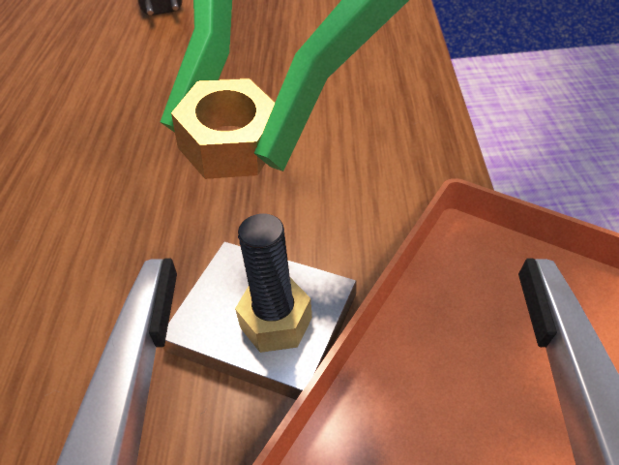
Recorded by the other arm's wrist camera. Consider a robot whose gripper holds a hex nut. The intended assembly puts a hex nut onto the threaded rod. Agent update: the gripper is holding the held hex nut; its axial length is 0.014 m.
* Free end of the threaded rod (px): (260, 229)
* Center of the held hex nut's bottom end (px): (229, 145)
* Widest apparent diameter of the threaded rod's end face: 43 px
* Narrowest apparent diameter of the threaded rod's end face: 31 px
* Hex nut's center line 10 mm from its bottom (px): (226, 119)
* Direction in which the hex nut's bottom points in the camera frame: [-0.05, 0.59, 0.81]
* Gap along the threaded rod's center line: 33.0 mm
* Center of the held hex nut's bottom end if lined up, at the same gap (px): (248, 151)
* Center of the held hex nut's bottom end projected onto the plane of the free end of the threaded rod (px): (244, 222)
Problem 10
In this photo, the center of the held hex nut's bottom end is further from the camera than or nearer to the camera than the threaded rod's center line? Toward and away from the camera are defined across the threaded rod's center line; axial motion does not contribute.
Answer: Further
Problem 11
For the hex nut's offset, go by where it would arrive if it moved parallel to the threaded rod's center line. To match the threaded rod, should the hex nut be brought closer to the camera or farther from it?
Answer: Closer
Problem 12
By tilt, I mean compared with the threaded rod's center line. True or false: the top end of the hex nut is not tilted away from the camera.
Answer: True
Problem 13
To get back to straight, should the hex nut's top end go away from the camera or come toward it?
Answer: Away
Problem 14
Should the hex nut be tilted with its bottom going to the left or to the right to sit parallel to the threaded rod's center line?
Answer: Right
